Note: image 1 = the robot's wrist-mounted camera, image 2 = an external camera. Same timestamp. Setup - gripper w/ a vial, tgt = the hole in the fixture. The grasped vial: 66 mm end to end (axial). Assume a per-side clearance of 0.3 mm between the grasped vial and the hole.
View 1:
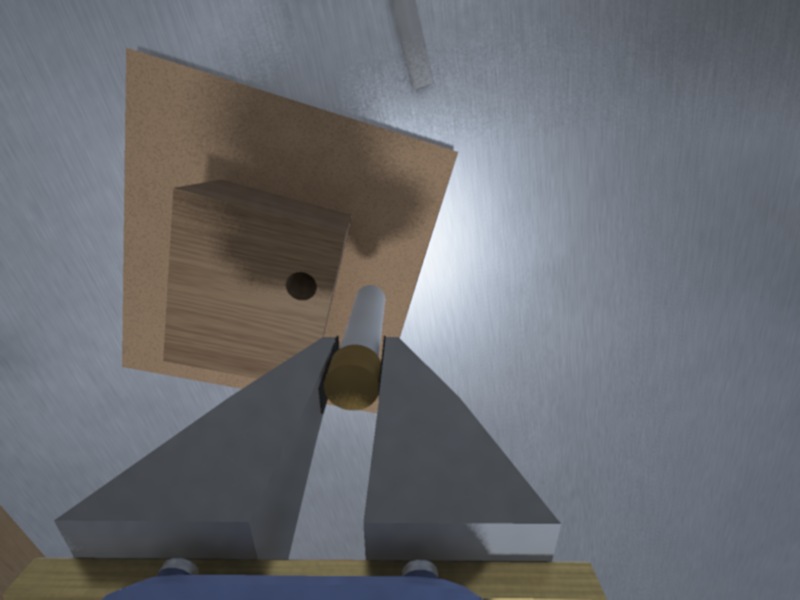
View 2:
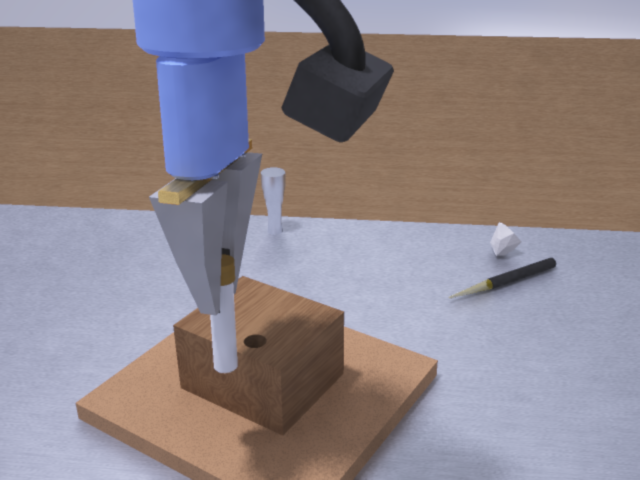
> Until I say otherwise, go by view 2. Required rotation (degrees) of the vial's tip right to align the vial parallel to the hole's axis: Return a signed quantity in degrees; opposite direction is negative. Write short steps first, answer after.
Tip at (226, 367)
50 mm back along its center line: (221, 288)
If it were straight, that would be at (219, 291)
The difference has a component of 1.3 px right
At about 1.9 px/mm, that's 1.3 / 1.9 = 0.7 mm
Its tail end leans asin(0.7 / 50) = 1° that way, so its tip points left
Final answer: 1
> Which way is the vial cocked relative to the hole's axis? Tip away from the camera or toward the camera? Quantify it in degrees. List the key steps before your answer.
If it were straight, the vial would be seen about 52° from end-on
It's seen about 57° from end-on
Its tail end leans 57 - 52 = 5° away from the camera, so its tip points toward the camera
Final answer: Toward, 5°
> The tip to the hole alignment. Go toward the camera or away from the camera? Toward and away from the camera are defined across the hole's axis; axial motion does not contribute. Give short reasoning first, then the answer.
View 2: tip at (226, 367), hole at (255, 341)
View 1: tip at (370, 297), hole at (301, 286)
Let g be the gap along the axis, d the offset away from view 2's camera, and s the offset to the right in view 2
s ≈ -17.7 mm
In view 2 it looks -13.4 mm out along the axis: 0.81 g + 0.59 d + 0.01 s = -13.4
In view 1 it looks 29.1 mm across the axis (right is positive): -0.56 d - 0.83 s = 29.1
Solving: g = 2.4 mm, d = -25.7 mm
Final answer: Away
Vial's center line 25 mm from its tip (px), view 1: (365, 322)
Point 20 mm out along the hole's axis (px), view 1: (292, 303)
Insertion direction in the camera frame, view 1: [-0.07, -0.37, 0.93]
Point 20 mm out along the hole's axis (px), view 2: (253, 313)
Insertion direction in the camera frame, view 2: [0.01, 0.88, 0.48]
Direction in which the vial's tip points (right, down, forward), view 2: [0.00, 0.91, 0.41]
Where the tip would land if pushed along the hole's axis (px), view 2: (226, 370)
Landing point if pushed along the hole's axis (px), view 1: (370, 295)
